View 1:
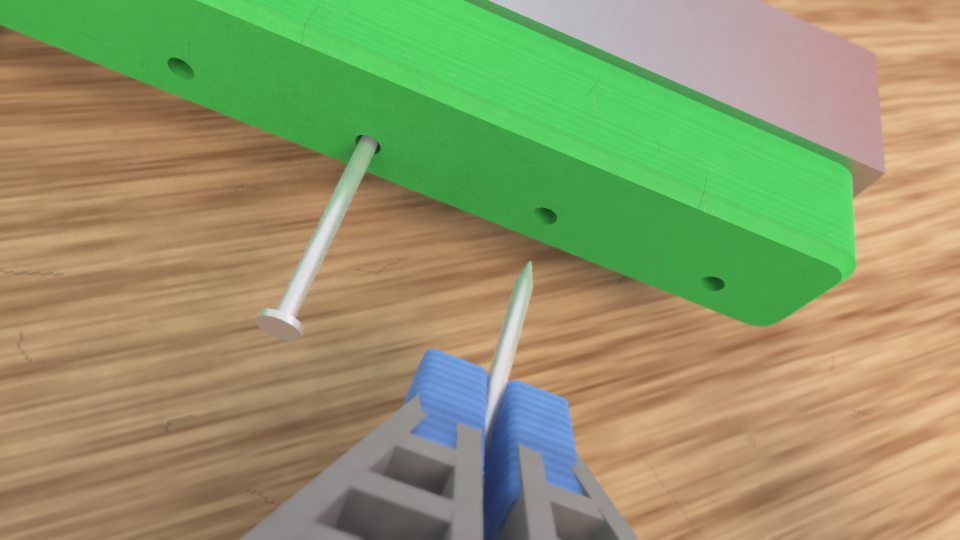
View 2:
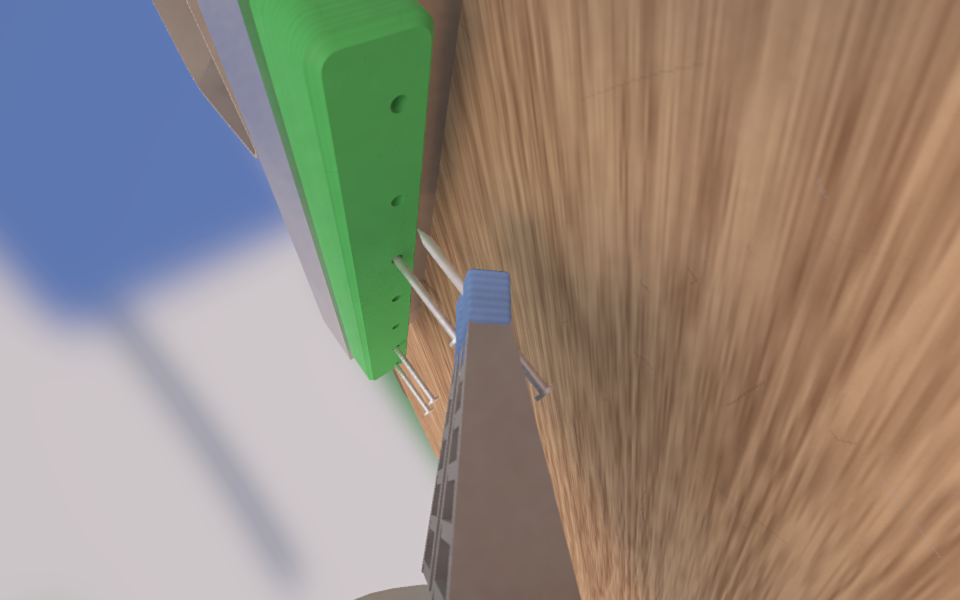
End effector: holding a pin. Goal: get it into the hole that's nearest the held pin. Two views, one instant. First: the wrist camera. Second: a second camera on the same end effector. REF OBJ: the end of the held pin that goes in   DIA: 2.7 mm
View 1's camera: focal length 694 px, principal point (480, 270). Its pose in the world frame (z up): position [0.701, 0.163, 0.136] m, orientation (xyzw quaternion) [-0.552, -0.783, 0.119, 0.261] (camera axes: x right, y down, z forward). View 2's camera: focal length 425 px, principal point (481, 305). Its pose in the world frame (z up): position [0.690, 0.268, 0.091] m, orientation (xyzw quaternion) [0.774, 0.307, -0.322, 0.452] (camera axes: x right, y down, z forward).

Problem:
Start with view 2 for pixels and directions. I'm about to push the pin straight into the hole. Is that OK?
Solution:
Yes. It's lined up and straight, so slide it straight in.
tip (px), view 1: (530, 261)
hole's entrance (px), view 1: (544, 216)
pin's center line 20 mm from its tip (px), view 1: (496, 382)
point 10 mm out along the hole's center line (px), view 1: (530, 267)
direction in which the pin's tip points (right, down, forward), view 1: [0.26, -0.80, 0.54]
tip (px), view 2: (418, 229)
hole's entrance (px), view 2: (398, 200)
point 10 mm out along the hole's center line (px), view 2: (421, 229)
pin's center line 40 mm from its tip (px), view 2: (519, 358)
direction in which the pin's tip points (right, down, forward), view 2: [-0.60, -0.77, 0.22]
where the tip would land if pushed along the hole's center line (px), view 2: (396, 202)
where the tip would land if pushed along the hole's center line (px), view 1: (543, 214)
